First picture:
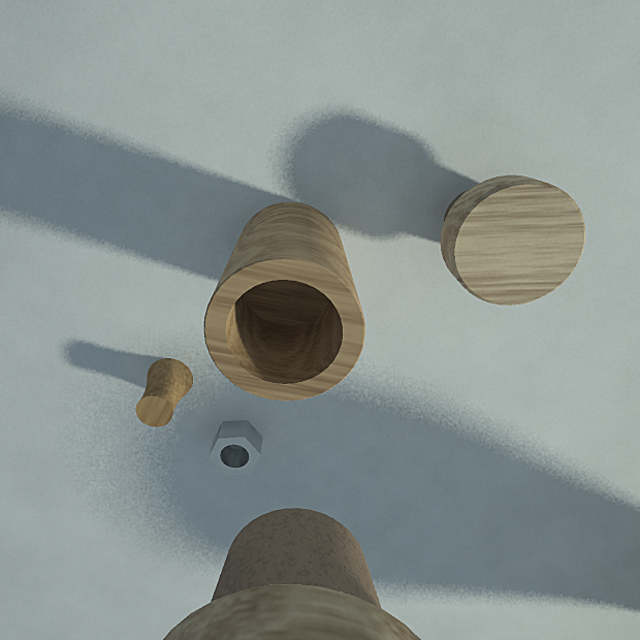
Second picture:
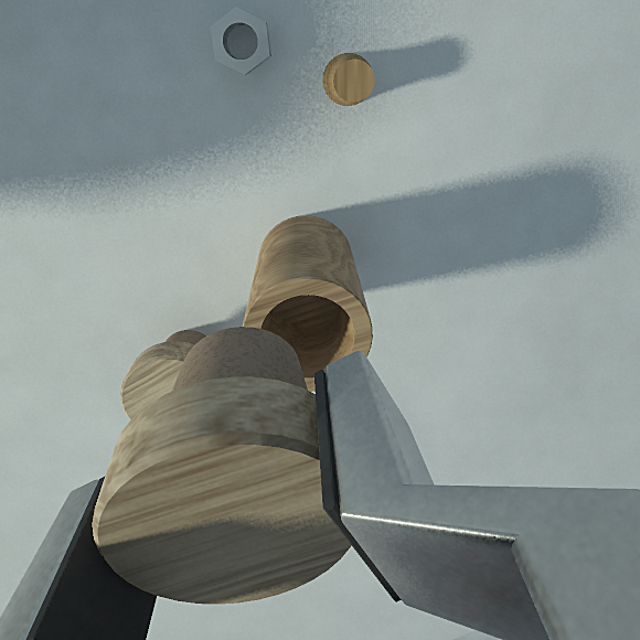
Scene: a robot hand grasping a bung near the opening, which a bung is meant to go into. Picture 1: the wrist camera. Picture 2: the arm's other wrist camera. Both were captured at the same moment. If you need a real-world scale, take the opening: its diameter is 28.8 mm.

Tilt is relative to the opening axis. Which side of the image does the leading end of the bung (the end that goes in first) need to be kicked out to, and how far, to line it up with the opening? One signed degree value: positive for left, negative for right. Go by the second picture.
-5°
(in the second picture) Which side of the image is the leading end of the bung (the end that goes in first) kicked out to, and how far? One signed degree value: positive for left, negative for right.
5°
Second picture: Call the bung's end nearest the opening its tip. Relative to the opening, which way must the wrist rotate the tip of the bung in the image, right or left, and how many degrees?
Right, 5 degrees
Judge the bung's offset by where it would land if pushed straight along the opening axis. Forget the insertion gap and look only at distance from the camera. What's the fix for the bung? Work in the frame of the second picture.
Move it away from the camera.
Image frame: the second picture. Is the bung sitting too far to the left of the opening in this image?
Yes
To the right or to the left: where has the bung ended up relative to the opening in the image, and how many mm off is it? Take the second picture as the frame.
To the left, 15.3 mm
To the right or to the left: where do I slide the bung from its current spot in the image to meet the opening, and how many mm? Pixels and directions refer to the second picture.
To the right, 15.3 mm
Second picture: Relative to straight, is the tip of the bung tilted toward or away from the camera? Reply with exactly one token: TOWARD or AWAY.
TOWARD
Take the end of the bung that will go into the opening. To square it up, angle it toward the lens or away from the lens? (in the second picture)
Away from the lens
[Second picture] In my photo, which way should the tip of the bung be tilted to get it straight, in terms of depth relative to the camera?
Away from the camera
